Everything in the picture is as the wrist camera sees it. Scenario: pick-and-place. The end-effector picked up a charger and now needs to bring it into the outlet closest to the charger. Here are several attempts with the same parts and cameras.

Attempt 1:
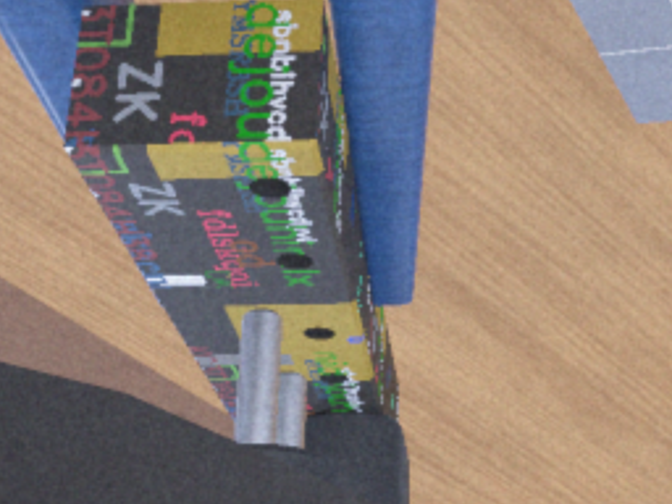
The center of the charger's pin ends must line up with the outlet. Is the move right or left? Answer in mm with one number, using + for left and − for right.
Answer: 0.0
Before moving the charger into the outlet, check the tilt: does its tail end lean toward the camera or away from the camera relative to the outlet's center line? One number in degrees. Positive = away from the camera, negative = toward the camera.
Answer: 0
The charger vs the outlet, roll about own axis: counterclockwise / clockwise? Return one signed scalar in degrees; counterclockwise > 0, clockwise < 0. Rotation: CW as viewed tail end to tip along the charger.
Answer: 0
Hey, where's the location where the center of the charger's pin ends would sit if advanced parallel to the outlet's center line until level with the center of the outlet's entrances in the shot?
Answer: (283, 227)

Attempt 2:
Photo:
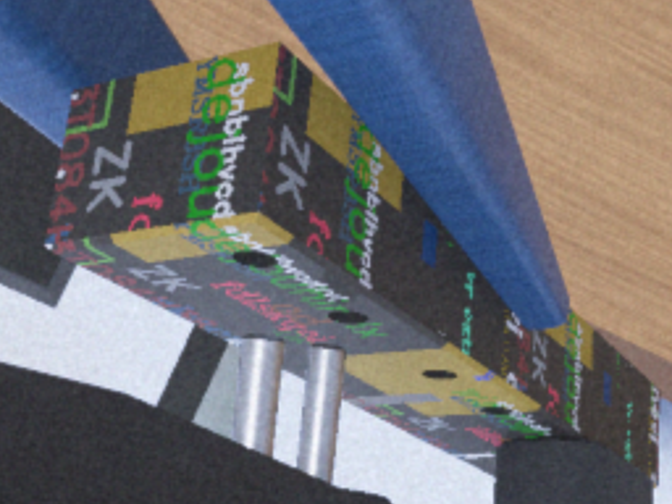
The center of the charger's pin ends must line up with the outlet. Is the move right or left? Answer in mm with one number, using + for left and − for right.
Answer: 0.0
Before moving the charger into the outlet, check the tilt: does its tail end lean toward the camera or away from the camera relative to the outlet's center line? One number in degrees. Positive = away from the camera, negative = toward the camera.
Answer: 16
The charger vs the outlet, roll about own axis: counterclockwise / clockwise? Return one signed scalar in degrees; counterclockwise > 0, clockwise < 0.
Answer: -13
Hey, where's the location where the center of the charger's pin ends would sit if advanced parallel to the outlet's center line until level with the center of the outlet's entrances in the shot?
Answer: (304, 290)
